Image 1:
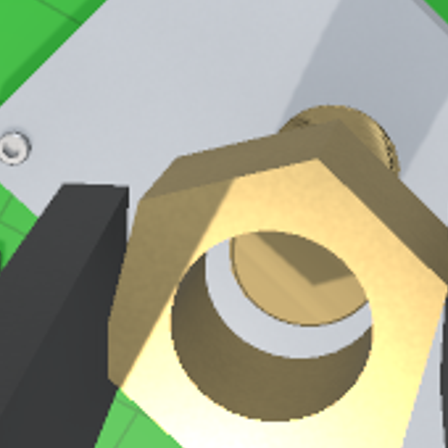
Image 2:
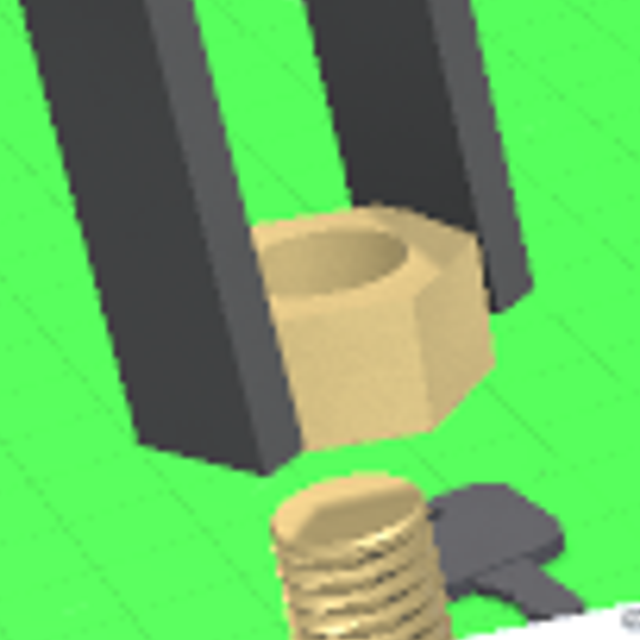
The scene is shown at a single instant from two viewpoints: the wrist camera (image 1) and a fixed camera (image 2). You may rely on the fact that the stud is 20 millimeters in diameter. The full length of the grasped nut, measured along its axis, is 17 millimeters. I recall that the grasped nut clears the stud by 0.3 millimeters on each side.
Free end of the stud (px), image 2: (346, 508)
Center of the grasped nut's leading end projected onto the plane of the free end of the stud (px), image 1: (310, 226)
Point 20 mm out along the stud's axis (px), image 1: (292, 314)
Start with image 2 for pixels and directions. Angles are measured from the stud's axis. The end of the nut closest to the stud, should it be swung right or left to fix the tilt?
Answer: It should be swung right.
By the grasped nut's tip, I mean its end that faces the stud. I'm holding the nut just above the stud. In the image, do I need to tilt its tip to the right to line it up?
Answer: Yes
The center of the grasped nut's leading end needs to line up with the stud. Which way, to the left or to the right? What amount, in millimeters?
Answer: Left, 2 mm
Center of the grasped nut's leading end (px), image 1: (297, 272)
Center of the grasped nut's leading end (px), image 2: (343, 393)
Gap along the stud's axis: 16 mm
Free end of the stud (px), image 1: (308, 255)
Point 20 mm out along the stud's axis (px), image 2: (315, 361)
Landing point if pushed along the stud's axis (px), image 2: (368, 514)
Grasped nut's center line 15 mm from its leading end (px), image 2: (324, 278)
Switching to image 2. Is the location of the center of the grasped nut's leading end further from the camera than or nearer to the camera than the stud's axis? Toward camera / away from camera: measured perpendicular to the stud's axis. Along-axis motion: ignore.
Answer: Nearer
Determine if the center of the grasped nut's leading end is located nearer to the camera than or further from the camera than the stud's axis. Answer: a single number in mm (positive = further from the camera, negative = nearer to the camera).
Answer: -3
